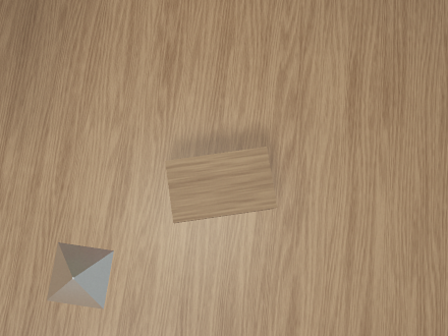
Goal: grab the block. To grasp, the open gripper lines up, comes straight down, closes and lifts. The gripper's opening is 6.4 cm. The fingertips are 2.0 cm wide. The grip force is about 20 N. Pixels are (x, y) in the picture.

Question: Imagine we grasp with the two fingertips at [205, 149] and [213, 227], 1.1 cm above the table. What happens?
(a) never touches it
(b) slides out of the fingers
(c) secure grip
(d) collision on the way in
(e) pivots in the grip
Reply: c
